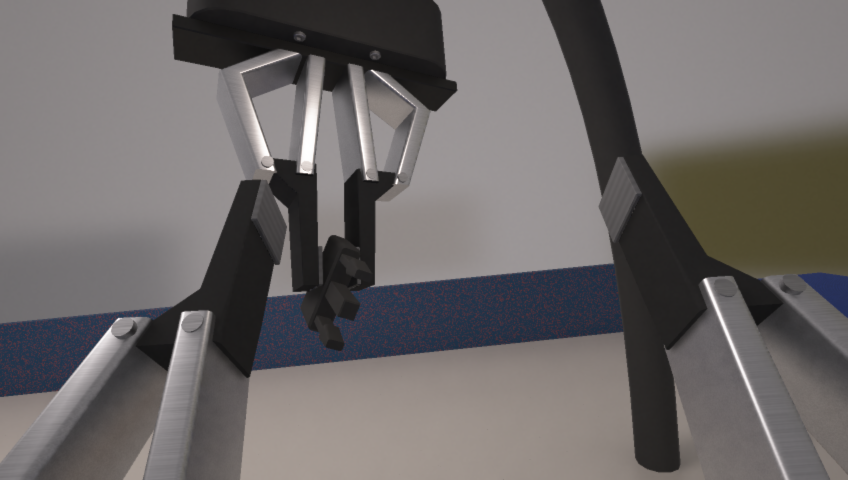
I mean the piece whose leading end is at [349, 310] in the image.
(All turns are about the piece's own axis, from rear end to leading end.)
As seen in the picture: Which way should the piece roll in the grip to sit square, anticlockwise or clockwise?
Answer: anticlockwise
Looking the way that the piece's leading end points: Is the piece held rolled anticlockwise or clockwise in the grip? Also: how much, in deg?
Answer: anticlockwise, 17°
